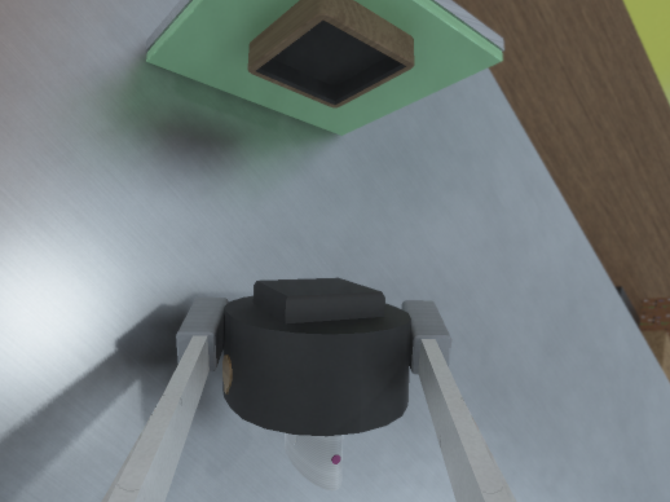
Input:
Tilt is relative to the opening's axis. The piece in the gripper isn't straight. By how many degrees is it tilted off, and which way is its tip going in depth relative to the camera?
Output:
16°, tip toward the camera
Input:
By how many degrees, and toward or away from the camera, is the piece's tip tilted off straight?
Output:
16 degrees, toward the camera.
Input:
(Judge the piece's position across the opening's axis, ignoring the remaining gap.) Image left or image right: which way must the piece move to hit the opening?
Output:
Image right
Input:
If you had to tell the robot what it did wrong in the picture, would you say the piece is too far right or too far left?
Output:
I'd say it's too far left.
